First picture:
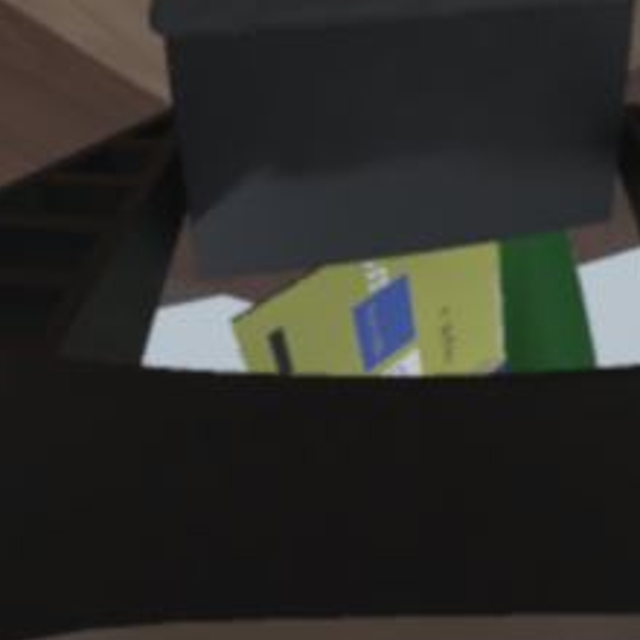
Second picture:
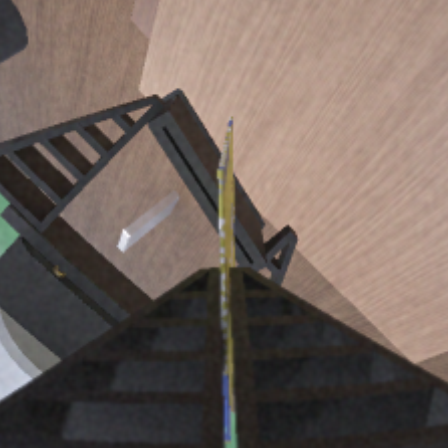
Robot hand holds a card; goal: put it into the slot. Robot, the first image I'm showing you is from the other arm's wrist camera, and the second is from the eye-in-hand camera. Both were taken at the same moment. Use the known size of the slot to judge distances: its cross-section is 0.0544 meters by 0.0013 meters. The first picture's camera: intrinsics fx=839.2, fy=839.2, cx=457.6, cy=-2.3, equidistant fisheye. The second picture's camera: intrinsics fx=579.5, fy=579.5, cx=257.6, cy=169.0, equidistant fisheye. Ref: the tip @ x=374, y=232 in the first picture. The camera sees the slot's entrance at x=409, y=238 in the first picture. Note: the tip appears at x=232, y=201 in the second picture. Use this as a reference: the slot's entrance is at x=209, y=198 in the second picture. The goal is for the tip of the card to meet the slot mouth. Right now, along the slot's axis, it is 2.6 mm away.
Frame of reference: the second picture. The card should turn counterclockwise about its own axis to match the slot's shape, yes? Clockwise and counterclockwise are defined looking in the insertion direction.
Yes

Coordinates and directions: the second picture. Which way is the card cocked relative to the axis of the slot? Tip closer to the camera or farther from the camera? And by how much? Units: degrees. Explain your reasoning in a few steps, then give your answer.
If it were straight, the card would be seen about 19° from end-on
It's seen about 14° from end-on
Its rear end leans 19 - 14 = 5° closer to the camera, so its tip points farther from the camera
Answer: 5° farther

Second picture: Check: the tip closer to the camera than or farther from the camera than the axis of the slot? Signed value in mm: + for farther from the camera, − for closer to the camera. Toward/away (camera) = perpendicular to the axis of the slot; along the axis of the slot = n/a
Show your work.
The second picture: tip at x=232, y=201, slot at x=209, y=198
The first picture: tip at x=374, y=232, slot at x=409, y=238
Let g be the gap along the axis, d the offset away from the second picture's camera, and s the offset to the right in the second picture
s ≈ 7.4 mm
In the second picture it looks 0.5 mm out along the axis: 0.33 g + 0.94 d - 0.06 s = 0.5
In the first picture it looks -0.9 mm out along the axis: 0.81 g + 0.42 d - 0.41 s = -0.9
Solving: g = 2.6 mm, d = 0.1 mm
Answer: +0.1

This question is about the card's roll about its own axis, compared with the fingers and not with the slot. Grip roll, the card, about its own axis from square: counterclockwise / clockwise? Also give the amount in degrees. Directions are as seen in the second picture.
0°
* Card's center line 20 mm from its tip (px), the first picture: x=389, y=325
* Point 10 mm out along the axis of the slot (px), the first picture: x=410, y=290
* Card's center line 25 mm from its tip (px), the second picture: x=230, y=224
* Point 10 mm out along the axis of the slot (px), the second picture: x=208, y=208
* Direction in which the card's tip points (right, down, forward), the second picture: [-0.03, -0.19, 0.98]
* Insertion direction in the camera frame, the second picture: [-0.05, -0.28, 0.96]
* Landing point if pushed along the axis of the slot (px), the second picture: x=232, y=199
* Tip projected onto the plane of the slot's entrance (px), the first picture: x=373, y=219

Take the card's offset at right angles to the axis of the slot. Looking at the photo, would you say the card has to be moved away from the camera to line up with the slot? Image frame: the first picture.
No

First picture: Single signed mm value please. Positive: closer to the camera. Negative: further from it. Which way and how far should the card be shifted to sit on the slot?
5.2

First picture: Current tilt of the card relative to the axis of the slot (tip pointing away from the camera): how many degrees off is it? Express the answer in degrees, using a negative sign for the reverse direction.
-2
